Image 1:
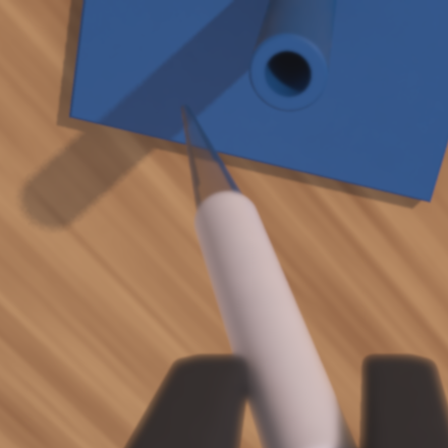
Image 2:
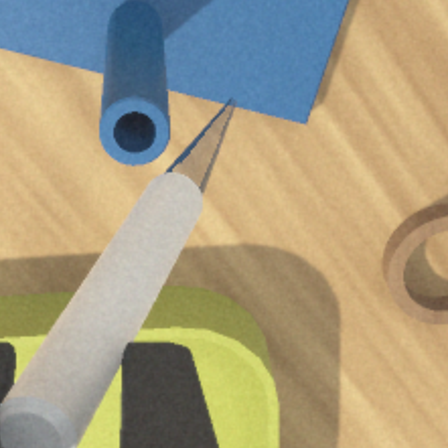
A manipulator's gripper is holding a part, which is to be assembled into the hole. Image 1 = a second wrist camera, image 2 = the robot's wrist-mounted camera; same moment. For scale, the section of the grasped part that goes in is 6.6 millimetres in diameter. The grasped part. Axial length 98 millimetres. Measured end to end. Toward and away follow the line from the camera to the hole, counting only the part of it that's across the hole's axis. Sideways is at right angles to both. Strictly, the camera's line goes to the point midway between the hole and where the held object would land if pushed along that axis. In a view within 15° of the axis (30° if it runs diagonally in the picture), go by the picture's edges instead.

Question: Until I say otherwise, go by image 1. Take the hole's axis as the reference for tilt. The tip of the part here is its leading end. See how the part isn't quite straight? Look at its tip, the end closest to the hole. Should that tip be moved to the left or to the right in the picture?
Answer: Right

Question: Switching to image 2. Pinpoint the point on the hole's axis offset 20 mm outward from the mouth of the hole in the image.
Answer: (134, 178)

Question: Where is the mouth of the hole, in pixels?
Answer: (134, 132)

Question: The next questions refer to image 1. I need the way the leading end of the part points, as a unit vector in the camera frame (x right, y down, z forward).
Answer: [-0.25, -0.50, 0.83]

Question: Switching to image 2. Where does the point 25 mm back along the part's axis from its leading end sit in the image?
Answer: (201, 155)

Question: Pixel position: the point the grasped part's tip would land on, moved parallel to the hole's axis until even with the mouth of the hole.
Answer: (232, 101)

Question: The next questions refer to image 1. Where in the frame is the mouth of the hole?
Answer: (288, 74)

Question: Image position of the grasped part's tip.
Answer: (185, 108)

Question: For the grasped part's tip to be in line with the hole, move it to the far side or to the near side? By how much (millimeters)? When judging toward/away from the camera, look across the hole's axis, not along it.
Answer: 10 mm to the near side

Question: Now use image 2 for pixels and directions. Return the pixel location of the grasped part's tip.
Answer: (232, 102)

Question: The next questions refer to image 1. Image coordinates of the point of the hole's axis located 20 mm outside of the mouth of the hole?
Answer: (278, 118)

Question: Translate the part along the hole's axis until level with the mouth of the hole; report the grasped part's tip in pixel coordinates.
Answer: (185, 107)

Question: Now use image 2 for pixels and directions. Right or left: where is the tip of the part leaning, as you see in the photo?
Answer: right

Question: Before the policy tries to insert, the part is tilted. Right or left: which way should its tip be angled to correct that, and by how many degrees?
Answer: Left, 14.4 degrees
